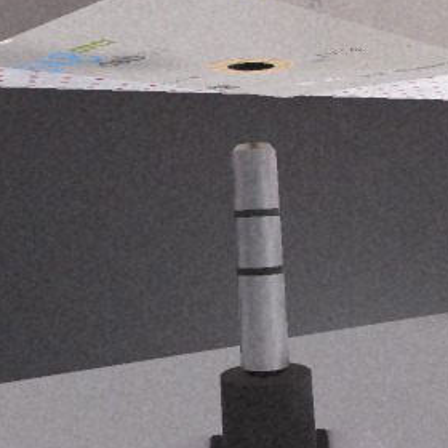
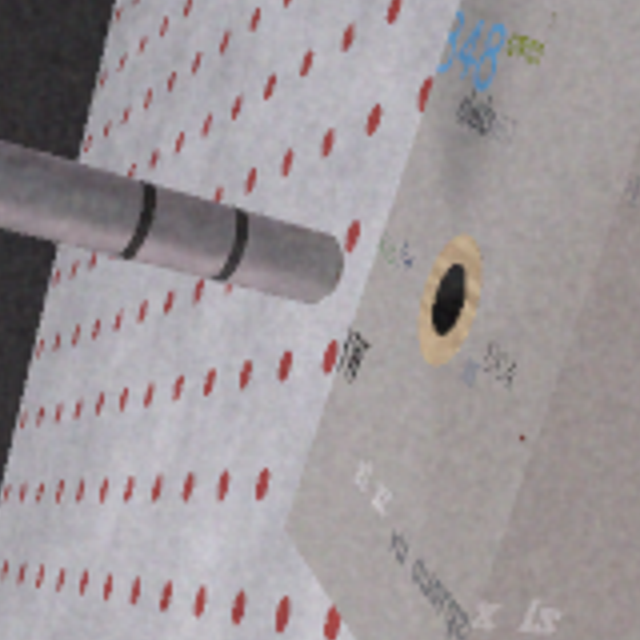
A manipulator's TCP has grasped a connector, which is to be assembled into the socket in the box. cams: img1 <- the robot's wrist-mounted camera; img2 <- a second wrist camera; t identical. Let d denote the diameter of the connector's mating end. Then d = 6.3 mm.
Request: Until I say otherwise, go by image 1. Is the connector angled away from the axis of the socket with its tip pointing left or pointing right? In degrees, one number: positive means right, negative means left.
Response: -2
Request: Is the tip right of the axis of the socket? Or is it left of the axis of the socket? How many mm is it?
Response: 0.0 mm
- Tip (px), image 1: x=253, y=144
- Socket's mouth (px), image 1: x=250, y=66
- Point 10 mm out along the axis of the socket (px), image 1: x=252, y=136
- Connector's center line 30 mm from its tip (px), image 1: x=265, y=372
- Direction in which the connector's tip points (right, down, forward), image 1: [-0.06, -0.98, 0.20]
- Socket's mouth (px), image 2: x=449, y=299
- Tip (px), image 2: x=331, y=272
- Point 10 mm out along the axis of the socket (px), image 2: x=344, y=275
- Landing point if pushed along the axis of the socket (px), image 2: x=449, y=299
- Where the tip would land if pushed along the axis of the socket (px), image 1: x=250, y=66
